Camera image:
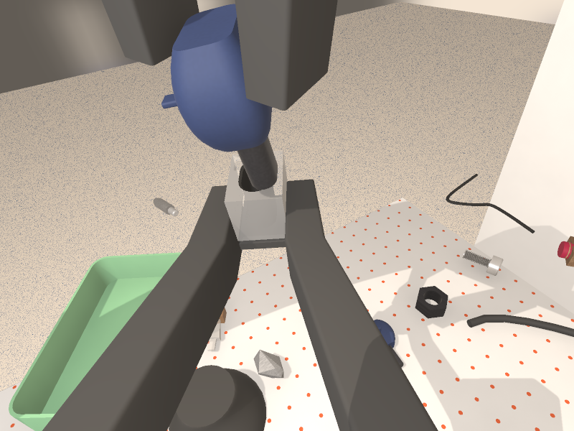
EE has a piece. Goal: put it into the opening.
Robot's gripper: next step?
Tilt the piece's back end 7 degrees right, pivoting on its tip. Shift the piece 3 mm left and 3 mm away from the camera. Then push it straight in.
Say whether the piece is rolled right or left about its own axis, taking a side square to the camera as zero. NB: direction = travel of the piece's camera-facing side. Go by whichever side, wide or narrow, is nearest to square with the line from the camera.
left
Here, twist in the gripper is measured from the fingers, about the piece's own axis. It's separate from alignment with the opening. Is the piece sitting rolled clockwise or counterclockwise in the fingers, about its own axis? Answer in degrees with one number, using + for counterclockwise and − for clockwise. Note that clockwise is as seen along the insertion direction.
32
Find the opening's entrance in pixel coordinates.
(255, 174)
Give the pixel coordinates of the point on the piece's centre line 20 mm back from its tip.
(243, 118)
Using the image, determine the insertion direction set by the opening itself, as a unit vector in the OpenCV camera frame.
[0.09, 0.65, 0.76]
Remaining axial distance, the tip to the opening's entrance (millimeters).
2 mm
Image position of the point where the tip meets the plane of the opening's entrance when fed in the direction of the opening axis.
(266, 179)
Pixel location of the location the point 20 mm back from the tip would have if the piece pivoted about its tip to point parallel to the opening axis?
(253, 116)
